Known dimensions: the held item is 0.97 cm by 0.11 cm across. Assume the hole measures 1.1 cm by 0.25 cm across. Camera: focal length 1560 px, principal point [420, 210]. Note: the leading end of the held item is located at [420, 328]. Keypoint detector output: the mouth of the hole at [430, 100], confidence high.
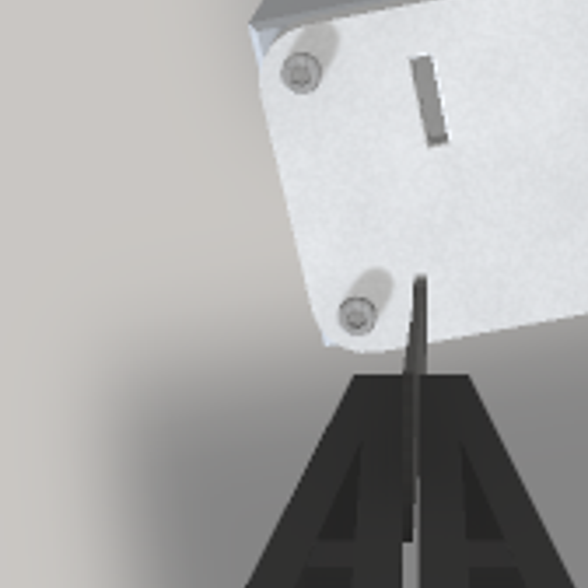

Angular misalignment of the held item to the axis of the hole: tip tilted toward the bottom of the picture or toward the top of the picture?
Down
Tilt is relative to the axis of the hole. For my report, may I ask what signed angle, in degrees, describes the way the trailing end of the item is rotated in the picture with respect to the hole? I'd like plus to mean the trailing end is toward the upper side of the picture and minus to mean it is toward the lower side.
+14°
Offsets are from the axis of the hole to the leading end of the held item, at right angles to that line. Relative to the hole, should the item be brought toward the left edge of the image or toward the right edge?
It should be brought toward the right edge.
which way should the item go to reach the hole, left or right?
right
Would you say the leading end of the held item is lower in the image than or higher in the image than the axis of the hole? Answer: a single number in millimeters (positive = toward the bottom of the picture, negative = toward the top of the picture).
8.0
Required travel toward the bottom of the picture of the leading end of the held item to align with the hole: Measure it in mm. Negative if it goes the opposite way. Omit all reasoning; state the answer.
-8.0
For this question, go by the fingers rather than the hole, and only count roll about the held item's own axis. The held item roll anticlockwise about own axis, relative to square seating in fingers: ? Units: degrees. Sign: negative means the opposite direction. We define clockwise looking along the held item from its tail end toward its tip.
0
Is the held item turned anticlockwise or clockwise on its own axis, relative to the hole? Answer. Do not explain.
Clockwise
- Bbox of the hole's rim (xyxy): [411, 54, 448, 145]
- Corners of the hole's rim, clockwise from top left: [411, 58], [431, 54], [448, 142], [429, 145]
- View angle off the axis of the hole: 13°
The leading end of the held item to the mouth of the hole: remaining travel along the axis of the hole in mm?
Unclear when looking along the axis: roughly 43 to 63 mm. A side view would settle it.
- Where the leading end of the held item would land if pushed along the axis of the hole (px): [424, 164]
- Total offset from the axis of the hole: 8.1 mm
